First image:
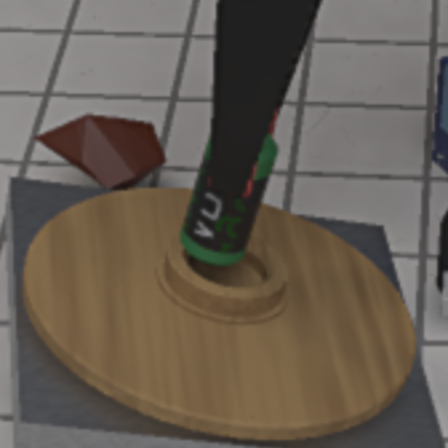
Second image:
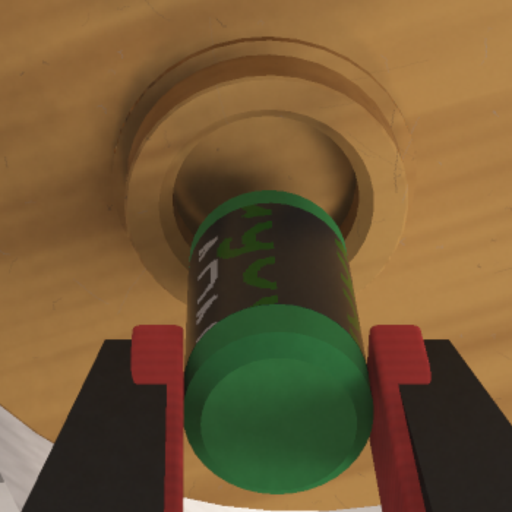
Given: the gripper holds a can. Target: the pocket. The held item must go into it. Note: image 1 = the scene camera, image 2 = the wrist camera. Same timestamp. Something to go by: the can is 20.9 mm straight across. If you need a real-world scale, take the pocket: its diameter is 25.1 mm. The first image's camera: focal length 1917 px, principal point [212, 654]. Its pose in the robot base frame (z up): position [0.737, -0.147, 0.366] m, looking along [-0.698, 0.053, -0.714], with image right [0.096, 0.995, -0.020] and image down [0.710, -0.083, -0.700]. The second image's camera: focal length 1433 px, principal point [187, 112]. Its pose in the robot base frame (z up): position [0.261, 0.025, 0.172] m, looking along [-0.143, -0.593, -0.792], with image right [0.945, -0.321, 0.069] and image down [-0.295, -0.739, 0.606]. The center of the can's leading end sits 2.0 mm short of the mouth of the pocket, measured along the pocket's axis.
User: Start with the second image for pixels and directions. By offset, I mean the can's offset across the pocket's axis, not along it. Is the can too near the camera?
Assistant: No
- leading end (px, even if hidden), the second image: [267, 254]

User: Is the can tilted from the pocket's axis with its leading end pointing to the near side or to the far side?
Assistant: far side
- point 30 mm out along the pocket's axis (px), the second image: [278, 333]
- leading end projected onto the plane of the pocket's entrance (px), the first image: [209, 255]
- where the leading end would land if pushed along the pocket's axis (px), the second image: [266, 246]
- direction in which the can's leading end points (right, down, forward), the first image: [-0.26, 0.69, 0.67]
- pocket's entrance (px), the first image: [228, 260]
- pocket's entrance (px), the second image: [266, 207]
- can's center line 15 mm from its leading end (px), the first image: [223, 208]
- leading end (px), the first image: [210, 249]
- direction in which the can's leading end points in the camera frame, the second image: [0.02, -0.37, 0.93]
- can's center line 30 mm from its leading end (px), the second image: [275, 375]
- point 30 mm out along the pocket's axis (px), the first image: [249, 175]
